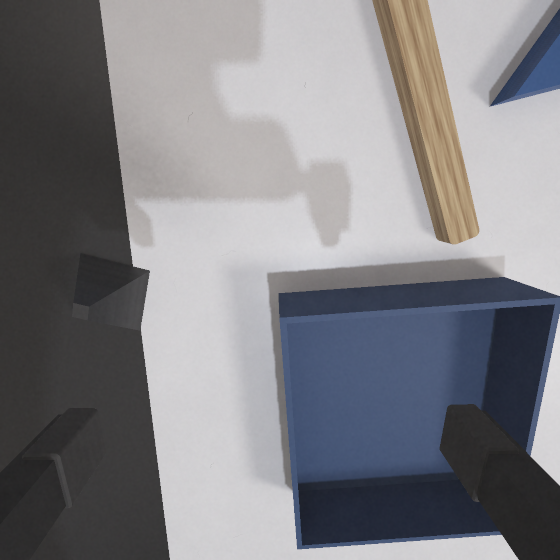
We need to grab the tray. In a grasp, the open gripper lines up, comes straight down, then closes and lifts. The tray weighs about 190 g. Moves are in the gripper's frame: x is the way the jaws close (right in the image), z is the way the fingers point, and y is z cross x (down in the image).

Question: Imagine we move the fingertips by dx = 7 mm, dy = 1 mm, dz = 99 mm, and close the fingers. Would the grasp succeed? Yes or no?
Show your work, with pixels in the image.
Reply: Open fingertips: (202, 312) and (368, 312)
Their height above the table: 28 mm
Way in: a finger hits the tray at (393, 309).
Answer: No

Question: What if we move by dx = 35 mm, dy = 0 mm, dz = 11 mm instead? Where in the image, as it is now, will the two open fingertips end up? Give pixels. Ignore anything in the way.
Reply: (222, 406) and (522, 403)

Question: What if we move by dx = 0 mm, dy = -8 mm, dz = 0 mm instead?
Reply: (99, 410) and (446, 407)

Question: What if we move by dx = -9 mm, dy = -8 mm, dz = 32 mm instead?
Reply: (123, 353) and (381, 352)

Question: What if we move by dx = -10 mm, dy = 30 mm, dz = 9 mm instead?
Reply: (102, 479) and (389, 475)
